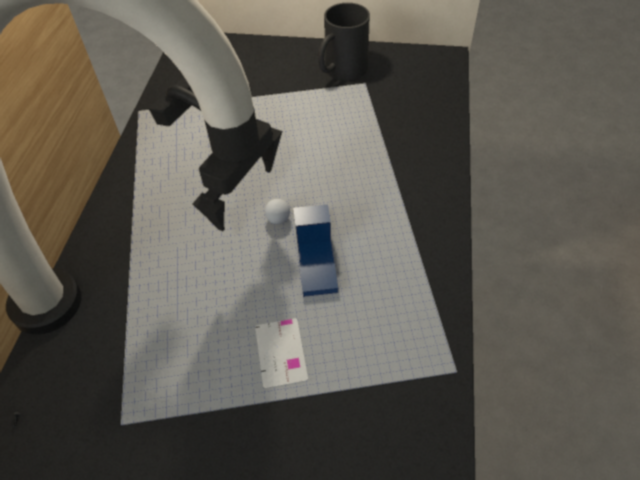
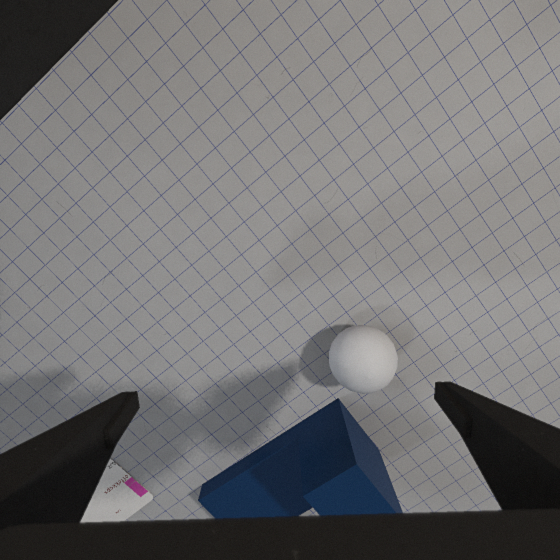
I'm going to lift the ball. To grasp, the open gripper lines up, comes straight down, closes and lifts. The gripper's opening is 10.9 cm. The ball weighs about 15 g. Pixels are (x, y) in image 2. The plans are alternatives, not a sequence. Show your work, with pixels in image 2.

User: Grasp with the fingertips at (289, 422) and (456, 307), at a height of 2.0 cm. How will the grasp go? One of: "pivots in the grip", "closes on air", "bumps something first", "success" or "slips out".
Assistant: Way in: clear.
The fingers overlap it by 1.6 cm from their tips.
Width at the pads: 3.5 cm
Once gripped, the pads press on it about 10° from head-on.
Weight: about 15 g
Center of mass: (362, 358), 0.5 cm horizontally from the middle of where it's gripped
The pads can hold that.
Answer: success

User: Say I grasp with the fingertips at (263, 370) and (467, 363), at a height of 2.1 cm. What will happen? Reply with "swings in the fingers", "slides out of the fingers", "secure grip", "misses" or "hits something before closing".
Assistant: Way in: clear.
The fingers overlap it by 1.5 cm from their tips.
Width at the pads: 3.4 cm
Once gripped, the pads press on it about 10° from head-on.
Weight: about 15 g
Center of mass: (362, 358), 0.3 cm horizontally from the middle of where it's gripped
The pads can hold that.
Answer: secure grip
